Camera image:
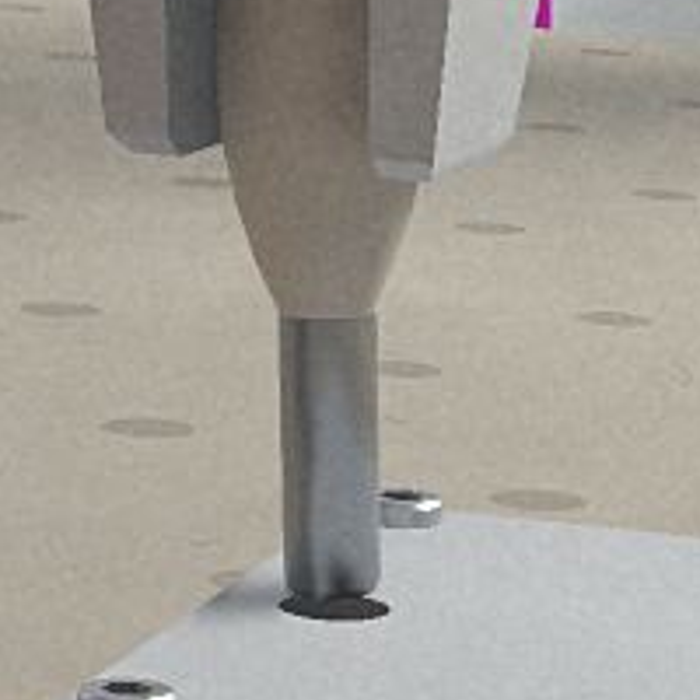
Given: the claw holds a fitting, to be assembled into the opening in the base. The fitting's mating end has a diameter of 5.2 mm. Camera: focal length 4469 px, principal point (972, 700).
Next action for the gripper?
Swing the fitting's upper end 3 deg right, pivoting on its tip. Move the fitting 3.0 mm closer to the camera. Then push it straight in.
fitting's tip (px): (332, 588)
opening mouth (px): (334, 607)
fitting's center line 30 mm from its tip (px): (321, 27)
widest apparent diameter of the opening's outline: 112 px
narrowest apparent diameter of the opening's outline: 27 px
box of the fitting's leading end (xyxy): [290, 578, 375, 599]
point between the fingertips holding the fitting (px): (313, 155)
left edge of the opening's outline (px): (278, 605)
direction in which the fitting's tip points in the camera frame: [-0.02, 0.96, 0.27]
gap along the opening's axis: 0.3 mm
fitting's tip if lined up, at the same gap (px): (334, 602)
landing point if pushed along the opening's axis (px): (332, 594)
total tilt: 3 deg
